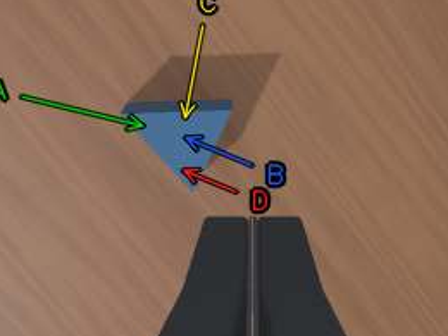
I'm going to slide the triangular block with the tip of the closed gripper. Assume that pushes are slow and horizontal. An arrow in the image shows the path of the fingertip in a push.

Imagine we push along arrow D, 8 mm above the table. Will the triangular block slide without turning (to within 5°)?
No
